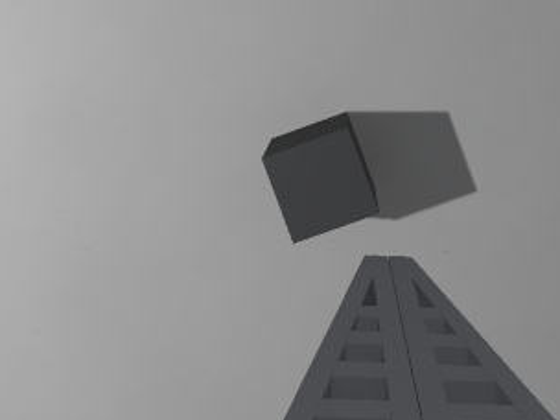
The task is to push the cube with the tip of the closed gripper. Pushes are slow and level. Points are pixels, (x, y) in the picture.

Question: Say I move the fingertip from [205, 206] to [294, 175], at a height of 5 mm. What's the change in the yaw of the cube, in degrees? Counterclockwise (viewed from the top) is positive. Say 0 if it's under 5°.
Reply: 0

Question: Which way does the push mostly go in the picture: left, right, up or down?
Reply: right
